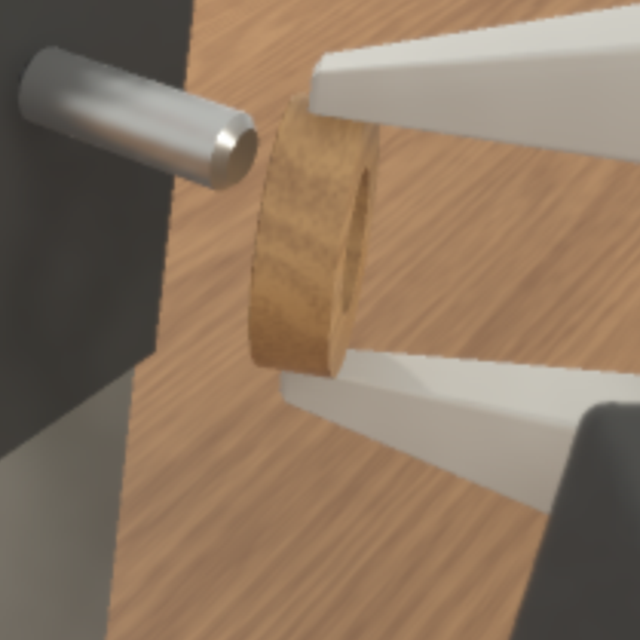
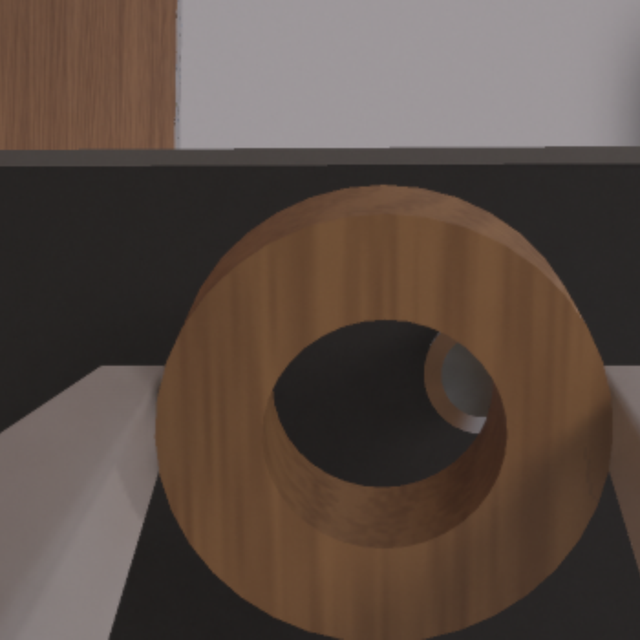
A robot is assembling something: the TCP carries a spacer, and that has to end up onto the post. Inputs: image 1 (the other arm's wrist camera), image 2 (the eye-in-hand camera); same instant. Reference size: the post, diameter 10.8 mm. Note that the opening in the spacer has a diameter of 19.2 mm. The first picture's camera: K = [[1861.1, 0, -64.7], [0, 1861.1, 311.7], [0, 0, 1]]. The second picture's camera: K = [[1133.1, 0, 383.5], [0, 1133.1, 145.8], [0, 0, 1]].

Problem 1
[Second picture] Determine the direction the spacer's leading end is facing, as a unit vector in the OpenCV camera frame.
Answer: [-0.02, -0.19, 0.98]

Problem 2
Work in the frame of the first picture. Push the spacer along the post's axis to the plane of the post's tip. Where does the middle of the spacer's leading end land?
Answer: x=237, y=215

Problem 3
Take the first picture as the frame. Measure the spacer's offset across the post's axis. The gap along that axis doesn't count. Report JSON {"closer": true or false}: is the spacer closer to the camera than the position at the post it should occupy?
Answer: {"closer": false}

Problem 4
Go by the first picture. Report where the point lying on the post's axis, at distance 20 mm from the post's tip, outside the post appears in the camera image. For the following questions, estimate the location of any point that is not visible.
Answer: x=381, y=205

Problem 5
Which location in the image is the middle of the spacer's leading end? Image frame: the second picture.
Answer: x=382, y=385

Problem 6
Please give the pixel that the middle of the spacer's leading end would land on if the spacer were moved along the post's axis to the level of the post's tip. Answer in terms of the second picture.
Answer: x=386, y=381

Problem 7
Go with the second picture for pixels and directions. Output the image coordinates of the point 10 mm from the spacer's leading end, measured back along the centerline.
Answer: x=384, y=436

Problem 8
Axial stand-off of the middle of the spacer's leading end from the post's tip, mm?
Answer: 6 mm

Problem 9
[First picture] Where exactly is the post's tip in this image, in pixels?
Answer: x=242, y=156

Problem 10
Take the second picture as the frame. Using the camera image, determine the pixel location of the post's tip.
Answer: x=482, y=375

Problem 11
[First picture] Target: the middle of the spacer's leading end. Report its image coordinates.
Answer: x=277, y=230

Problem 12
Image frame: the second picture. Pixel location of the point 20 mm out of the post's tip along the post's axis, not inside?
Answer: x=492, y=387

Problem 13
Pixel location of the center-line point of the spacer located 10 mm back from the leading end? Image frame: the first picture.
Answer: x=354, y=241

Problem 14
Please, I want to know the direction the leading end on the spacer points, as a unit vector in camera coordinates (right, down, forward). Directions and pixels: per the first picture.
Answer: [-0.94, -0.15, 0.31]

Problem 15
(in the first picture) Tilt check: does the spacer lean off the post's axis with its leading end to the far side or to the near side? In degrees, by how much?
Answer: 16 degrees to the near side
